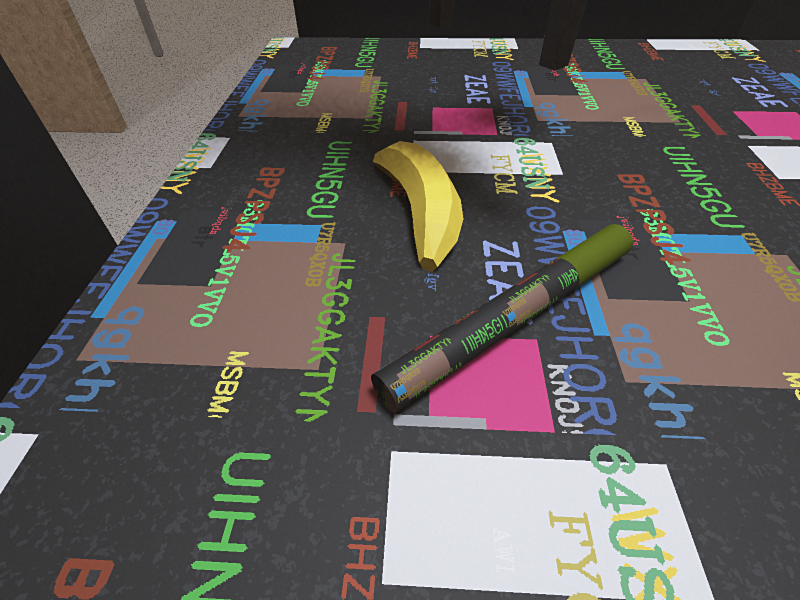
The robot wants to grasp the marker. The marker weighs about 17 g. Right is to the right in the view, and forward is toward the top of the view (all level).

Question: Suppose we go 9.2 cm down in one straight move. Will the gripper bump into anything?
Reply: Yes
